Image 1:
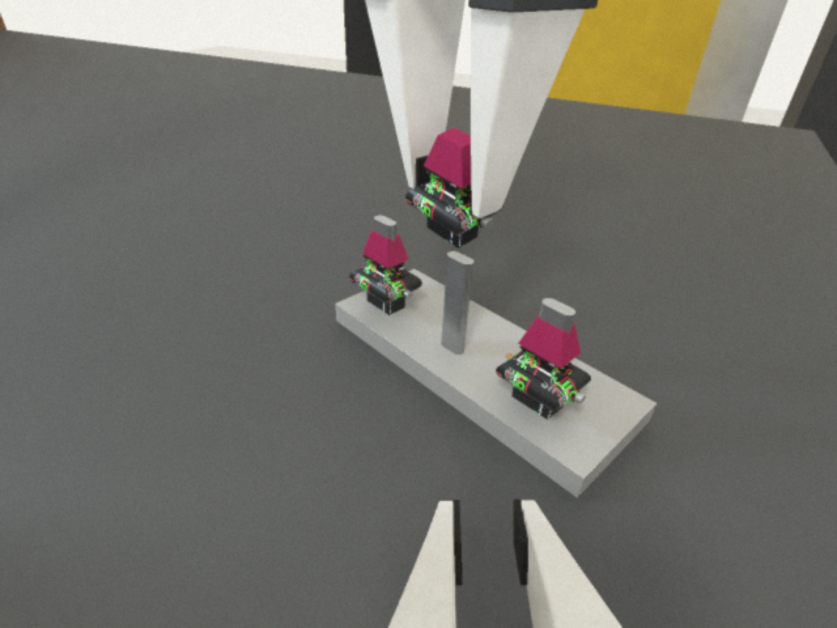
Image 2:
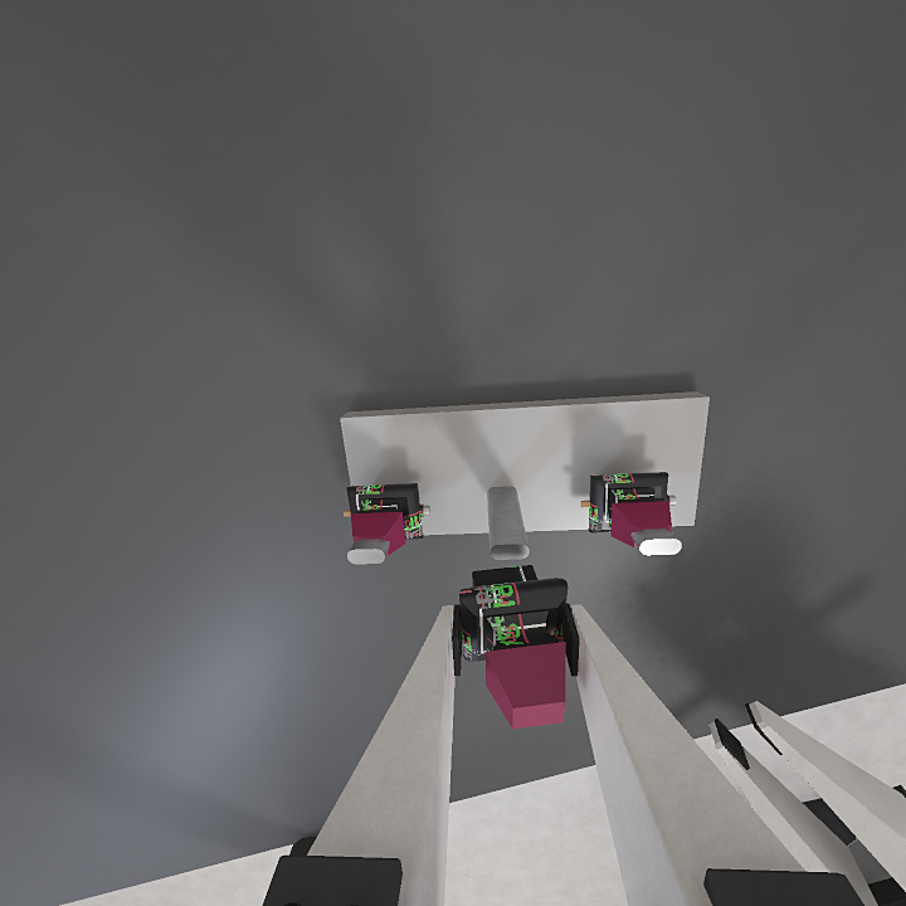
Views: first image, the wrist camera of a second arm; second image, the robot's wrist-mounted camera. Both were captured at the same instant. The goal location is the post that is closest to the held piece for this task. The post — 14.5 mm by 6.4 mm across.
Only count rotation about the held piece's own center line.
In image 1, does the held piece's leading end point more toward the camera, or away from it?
Away
